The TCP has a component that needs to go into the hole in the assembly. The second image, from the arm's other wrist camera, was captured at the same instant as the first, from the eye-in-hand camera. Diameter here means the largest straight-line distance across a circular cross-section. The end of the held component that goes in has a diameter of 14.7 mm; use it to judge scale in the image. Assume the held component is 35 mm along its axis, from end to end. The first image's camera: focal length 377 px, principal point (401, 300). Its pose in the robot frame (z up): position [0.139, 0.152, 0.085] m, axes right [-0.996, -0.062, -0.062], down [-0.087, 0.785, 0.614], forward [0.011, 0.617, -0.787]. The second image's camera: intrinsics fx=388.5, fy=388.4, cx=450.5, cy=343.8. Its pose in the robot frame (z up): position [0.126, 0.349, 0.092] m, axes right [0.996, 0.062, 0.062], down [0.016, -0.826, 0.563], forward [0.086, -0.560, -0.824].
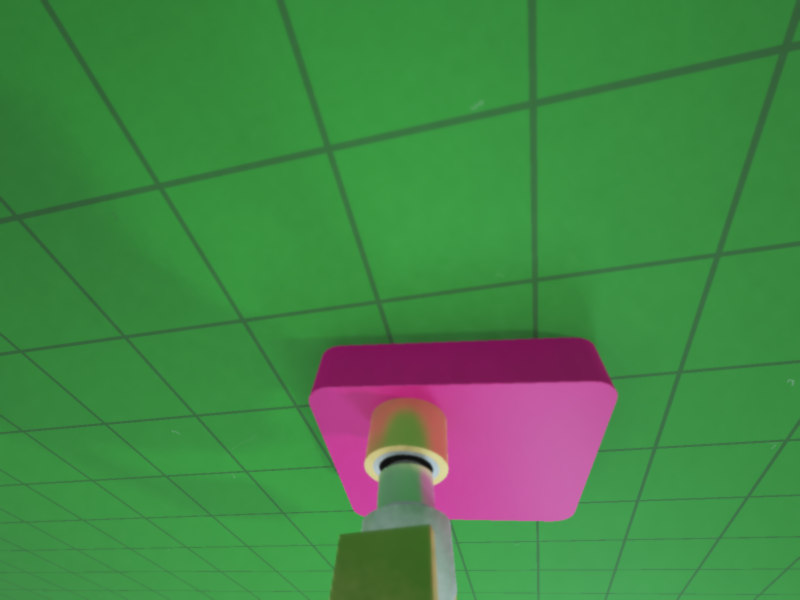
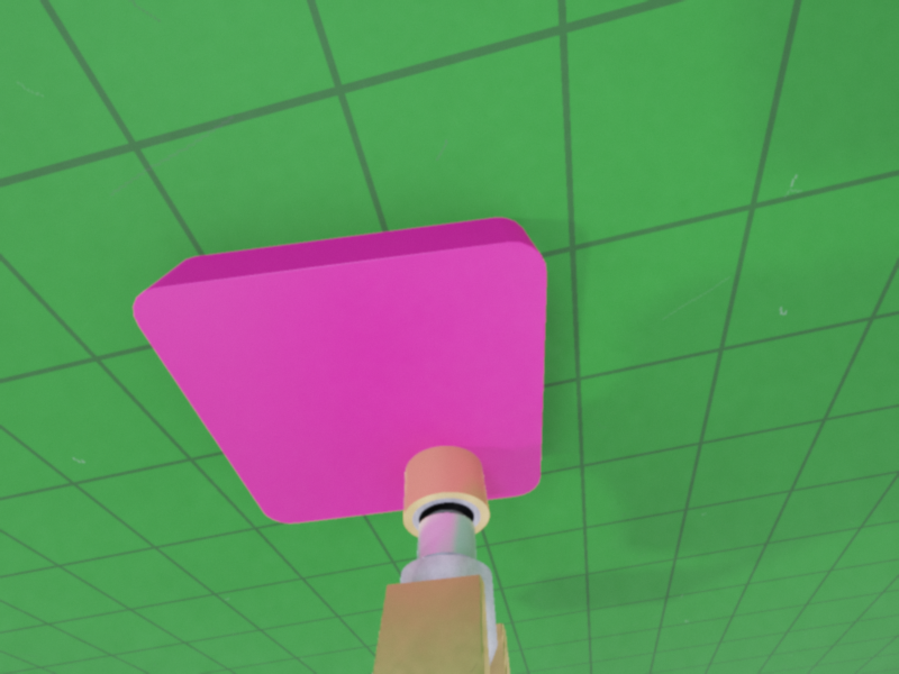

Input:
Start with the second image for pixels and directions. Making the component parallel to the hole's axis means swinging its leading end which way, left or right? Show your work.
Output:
Leading end at (447, 520)
10 mm back along its center line: (446, 559)
If it were straight, that would be at (449, 558)
The difference has a component of 2.6 px left
At about 4.08 px/mm, that's 2.6 / 4.08 = 0.6 mm
Its tail end leans asin(0.6 / 10) = 3° that way, so its leading end points right
Final answer: Left
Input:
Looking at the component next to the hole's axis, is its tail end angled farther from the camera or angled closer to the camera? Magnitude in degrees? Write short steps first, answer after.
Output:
If it were straight, the component would be seen about 59° from end-on
It's seen about 61° from end-on
Its tail end leans 61 - 59 = 2° farther from the camera, so its leading end points closer to the camera
Final answer: 2 deg farther
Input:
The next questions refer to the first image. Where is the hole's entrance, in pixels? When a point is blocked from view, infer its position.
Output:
(406, 468)
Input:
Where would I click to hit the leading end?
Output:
(405, 470)
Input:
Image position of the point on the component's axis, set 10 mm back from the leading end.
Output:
(406, 508)
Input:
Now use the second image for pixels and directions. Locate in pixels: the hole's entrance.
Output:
(446, 518)
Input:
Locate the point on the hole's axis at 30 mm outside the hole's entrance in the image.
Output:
(454, 655)
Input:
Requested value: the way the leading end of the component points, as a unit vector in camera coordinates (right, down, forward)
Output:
[0.00, -0.59, 0.81]
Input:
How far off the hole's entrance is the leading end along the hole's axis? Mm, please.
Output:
0.5 mm
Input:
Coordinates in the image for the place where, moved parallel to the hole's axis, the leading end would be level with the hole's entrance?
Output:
(446, 518)
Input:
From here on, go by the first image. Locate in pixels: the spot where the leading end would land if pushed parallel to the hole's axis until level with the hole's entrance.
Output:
(405, 468)
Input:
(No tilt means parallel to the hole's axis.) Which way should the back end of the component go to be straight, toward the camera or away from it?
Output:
Away from the camera, by 2°.
